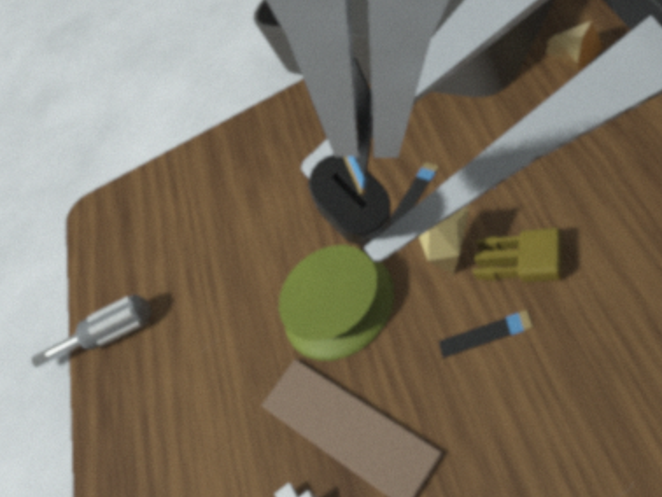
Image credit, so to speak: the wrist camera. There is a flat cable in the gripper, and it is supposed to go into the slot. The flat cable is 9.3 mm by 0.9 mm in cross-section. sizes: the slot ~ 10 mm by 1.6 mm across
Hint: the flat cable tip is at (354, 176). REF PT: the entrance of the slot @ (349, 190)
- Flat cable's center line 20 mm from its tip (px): (358, 138)
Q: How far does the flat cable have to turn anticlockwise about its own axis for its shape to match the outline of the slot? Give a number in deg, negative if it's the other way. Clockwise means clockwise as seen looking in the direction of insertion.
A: +21
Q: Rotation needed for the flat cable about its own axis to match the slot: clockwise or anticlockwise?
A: Anticlockwise
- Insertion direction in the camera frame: [0.00, 0.26, 0.97]
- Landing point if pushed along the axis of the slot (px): (355, 184)
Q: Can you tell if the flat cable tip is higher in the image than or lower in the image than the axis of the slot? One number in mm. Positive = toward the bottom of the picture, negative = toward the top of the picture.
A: -1.4
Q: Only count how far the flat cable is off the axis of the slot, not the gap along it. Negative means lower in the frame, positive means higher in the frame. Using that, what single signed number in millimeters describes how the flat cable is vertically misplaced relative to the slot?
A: +1.4 mm
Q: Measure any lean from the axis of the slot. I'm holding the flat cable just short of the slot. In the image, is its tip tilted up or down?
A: Down
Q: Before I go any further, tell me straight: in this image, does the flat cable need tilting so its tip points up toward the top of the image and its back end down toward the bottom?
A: Yes
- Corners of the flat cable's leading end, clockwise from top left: (344, 159), (348, 157), (364, 194), (360, 195)
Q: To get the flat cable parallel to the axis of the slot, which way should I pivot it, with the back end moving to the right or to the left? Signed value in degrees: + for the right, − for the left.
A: -5
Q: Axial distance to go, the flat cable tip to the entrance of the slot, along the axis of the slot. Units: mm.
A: Can't tell exactly when looking along the axis: about 1 to 20 mm. A side view would help.
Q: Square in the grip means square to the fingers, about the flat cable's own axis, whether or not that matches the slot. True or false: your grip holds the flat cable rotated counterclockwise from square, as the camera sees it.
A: True
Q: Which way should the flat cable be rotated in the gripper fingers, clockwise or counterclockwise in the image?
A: Clockwise
